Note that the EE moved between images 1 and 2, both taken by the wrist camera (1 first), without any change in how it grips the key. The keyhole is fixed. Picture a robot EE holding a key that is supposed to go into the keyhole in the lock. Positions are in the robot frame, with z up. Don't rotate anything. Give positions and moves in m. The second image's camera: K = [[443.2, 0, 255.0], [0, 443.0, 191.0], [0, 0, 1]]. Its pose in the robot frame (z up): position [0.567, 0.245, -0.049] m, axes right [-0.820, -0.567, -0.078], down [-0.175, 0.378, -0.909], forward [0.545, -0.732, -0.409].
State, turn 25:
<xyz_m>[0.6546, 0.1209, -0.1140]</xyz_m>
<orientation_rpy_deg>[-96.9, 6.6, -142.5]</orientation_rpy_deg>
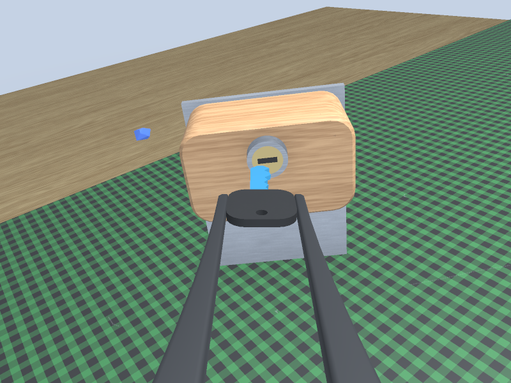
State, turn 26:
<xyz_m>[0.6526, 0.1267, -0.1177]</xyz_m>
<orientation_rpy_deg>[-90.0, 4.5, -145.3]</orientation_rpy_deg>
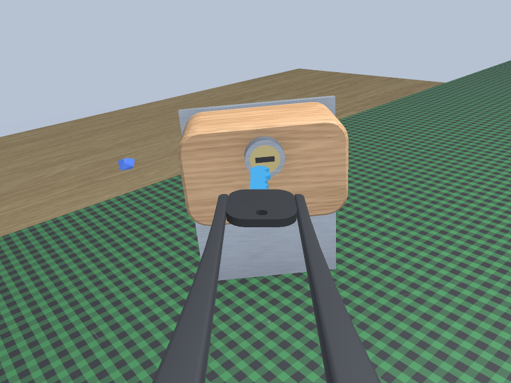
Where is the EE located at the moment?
[0.6526, 0.1267, -0.1177]
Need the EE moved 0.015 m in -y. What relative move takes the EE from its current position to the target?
[0.0000, -0.0150, 0.0000]
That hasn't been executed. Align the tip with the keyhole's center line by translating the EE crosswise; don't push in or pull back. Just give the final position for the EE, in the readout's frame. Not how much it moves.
[0.6501, 0.1248, -0.1206]
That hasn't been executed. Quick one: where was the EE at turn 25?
[0.6546, 0.1209, -0.1140]
